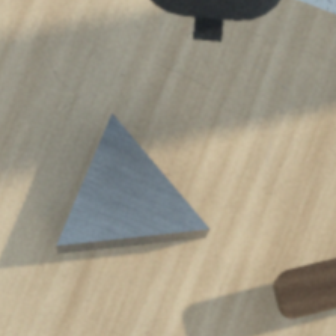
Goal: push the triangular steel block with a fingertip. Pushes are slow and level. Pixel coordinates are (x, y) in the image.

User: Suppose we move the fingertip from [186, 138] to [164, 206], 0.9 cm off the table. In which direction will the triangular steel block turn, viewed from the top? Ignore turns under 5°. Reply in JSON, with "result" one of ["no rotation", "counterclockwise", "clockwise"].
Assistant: {"result": "clockwise"}
